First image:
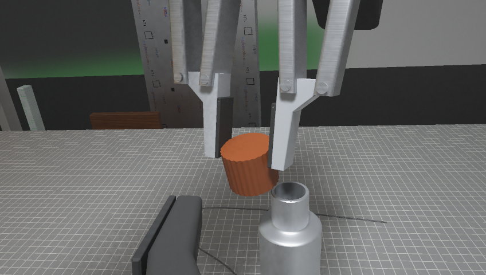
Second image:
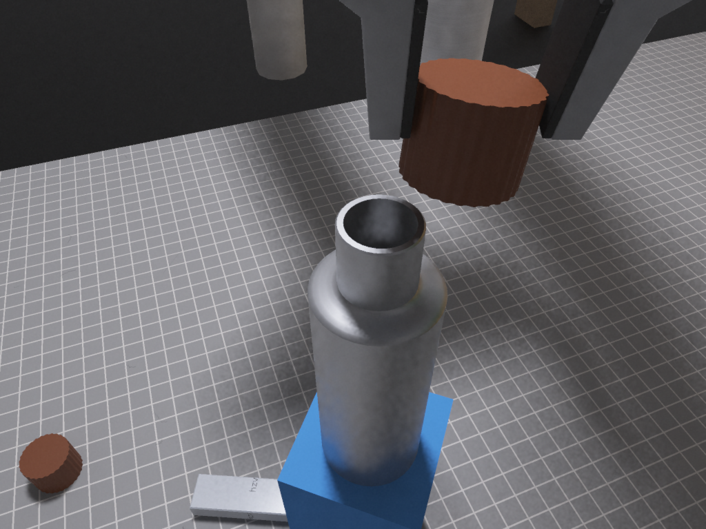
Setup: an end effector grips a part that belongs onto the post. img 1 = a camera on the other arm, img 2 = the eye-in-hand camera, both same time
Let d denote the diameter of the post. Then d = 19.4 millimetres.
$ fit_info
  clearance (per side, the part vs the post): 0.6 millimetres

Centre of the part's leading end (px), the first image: [254, 179]
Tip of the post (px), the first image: [289, 190]
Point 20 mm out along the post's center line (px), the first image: [290, 155]
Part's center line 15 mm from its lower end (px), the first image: [248, 155]
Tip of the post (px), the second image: [380, 222]
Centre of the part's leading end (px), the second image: [457, 174]
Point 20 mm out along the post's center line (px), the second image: [384, 142]
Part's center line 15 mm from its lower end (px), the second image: [474, 106]
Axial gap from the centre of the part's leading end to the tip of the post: 7.0 mm
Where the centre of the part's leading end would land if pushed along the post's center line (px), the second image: [453, 200]
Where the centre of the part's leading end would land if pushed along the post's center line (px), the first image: [254, 191]
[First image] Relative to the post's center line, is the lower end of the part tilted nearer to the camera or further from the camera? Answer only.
Further
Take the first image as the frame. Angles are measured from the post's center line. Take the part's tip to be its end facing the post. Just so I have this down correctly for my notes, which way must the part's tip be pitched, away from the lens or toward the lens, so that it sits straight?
Toward
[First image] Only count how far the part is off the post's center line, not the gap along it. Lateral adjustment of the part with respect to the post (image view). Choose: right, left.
Right
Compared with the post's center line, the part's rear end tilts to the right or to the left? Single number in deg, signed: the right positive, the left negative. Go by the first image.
-8.1
